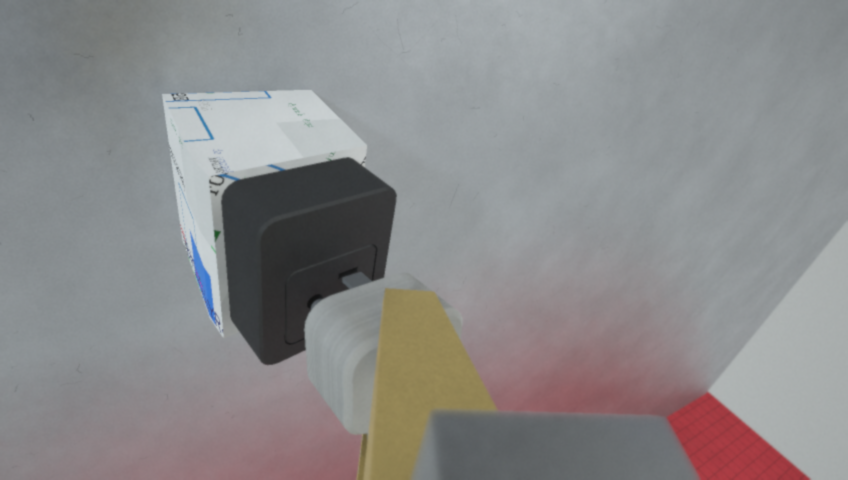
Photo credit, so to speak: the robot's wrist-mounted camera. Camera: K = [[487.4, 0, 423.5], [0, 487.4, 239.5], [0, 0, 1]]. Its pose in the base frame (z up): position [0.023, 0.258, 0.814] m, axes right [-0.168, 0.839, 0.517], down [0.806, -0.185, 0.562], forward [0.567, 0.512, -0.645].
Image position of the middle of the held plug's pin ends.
(336, 299)

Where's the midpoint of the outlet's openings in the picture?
(332, 294)

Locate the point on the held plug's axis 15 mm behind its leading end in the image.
(362, 325)

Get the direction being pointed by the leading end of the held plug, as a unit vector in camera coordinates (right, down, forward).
[-0.60, -0.41, 0.69]

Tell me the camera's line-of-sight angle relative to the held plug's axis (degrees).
43

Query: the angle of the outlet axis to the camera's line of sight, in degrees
53

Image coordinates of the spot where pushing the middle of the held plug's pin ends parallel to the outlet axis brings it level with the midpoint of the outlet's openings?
(331, 294)

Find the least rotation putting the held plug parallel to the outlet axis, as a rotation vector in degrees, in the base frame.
[-5, 9, -2]

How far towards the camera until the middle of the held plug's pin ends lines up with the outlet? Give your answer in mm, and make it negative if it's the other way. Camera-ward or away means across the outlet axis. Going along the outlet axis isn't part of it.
-0.2

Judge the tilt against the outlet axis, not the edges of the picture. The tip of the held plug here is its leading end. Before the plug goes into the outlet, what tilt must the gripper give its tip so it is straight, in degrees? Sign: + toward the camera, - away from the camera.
+11°

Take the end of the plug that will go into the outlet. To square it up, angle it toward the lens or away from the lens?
Toward the lens

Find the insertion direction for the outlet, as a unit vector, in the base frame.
[0.00, -0.17, -0.99]

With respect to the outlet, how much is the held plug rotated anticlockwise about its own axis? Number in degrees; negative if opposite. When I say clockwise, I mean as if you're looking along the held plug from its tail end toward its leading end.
0
